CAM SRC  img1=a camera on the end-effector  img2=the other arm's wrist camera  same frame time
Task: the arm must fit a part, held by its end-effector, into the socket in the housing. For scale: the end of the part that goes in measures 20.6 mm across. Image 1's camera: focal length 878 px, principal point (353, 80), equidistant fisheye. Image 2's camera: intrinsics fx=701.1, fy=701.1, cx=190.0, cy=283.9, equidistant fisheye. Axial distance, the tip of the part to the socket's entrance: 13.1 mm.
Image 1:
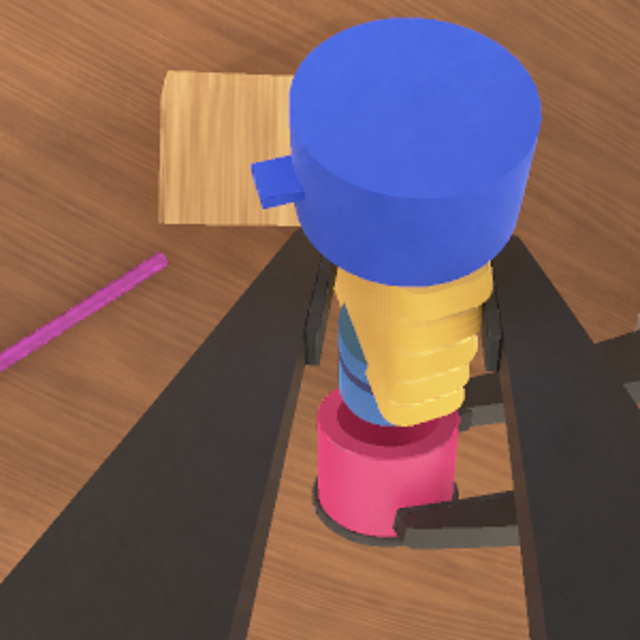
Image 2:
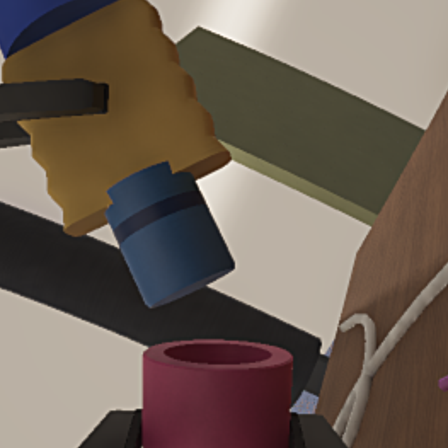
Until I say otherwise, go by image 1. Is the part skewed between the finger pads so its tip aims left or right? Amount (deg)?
Left, 2 degrees
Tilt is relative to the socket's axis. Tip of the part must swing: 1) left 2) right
2
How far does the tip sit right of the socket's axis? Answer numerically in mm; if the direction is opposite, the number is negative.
0
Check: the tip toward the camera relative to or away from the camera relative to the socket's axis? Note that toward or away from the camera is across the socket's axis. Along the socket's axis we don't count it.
Toward
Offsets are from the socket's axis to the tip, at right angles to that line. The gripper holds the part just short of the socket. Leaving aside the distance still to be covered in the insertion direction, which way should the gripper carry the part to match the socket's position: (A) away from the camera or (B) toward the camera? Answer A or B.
A
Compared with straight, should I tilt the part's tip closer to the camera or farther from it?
Closer to the camera.
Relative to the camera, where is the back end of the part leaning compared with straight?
Toward the camera
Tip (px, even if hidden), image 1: (388, 382)
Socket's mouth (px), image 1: (388, 414)
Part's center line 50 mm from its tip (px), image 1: (402, 243)
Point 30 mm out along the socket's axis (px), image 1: (392, 298)
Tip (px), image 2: (192, 288)
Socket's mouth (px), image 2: (218, 353)
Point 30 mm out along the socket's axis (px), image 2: (221, 207)
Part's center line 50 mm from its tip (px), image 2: (97, 84)
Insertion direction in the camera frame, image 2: [-0.02, 0.99, 0.10]
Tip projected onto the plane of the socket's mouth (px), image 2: (191, 349)
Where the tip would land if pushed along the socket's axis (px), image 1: (386, 431)
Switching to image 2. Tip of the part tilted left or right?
Right
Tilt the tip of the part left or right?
Left
